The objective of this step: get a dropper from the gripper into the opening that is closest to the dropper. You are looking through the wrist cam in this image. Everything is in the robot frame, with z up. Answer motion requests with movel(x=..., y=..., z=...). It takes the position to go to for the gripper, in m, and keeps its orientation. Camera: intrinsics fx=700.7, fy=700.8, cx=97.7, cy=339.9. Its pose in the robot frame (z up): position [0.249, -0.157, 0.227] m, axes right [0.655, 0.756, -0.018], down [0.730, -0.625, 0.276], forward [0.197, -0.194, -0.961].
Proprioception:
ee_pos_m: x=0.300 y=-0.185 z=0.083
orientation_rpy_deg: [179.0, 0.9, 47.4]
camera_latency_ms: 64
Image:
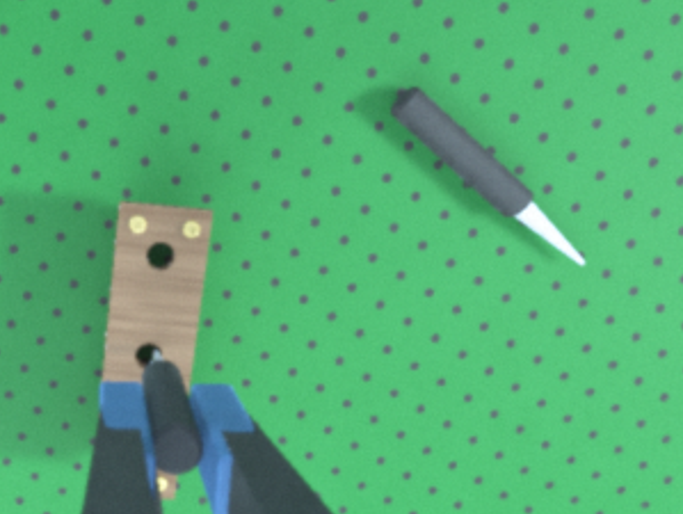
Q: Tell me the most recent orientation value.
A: [179.0, 0.9, 47.4]

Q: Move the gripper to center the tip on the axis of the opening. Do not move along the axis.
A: movel(x=0.300, y=-0.188, z=0.083)
